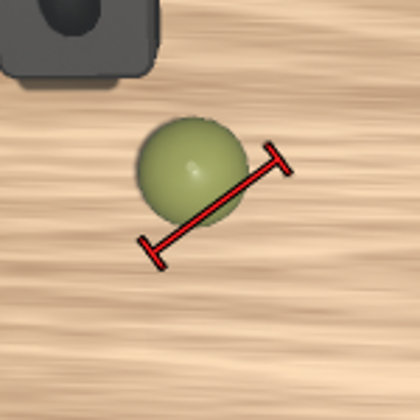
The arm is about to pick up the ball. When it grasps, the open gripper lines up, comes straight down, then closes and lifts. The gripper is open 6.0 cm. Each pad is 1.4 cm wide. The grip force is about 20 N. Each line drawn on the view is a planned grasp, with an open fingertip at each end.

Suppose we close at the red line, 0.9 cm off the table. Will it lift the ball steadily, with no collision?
Yes.
